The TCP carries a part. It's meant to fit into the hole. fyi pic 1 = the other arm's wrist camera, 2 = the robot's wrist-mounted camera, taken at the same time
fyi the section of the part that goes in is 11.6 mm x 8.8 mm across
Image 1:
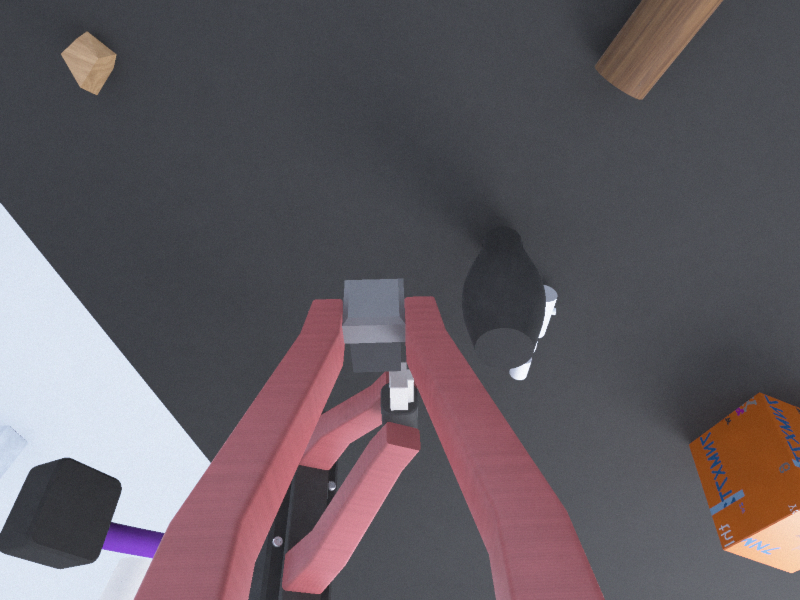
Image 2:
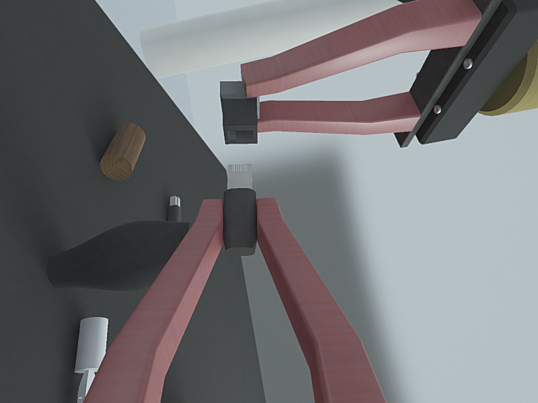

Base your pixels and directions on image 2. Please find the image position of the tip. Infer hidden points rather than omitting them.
(239, 167)

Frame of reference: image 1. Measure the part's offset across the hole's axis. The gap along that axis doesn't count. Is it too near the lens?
No

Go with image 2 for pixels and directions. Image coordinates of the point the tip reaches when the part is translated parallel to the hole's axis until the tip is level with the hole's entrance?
(239, 143)

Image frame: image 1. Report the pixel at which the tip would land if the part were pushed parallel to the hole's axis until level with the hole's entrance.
(397, 350)

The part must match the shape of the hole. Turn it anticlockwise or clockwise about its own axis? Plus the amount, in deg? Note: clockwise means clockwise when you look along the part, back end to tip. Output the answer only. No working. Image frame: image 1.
0.0 deg

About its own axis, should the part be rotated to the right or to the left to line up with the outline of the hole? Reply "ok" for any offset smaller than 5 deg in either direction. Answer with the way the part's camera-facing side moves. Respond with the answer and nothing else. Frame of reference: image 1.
ok

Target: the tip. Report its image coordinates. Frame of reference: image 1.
(398, 374)

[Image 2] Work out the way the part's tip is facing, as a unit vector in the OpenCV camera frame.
[-0.04, -0.90, 0.44]

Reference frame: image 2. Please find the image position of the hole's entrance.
(240, 135)

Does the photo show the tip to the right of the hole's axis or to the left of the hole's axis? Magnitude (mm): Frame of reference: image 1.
7.2 mm right

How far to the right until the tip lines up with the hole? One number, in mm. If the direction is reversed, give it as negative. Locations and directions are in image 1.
-7.2

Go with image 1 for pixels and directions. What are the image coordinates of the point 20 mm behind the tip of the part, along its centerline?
(399, 404)

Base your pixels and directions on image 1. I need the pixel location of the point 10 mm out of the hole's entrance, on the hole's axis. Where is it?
(378, 370)

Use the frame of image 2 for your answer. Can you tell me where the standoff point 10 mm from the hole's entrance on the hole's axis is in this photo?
(240, 151)

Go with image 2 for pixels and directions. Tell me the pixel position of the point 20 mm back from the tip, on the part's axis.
(240, 204)

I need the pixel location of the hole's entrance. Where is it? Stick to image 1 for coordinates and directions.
(377, 352)
